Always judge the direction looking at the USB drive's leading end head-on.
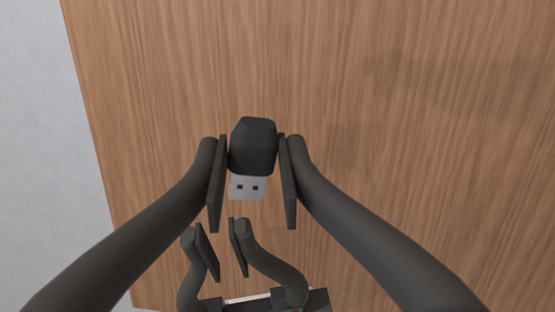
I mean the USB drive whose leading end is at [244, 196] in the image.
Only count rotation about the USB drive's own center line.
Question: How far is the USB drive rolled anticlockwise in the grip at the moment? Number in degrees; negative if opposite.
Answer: -5
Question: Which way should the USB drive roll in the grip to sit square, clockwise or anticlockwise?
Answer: anticlockwise
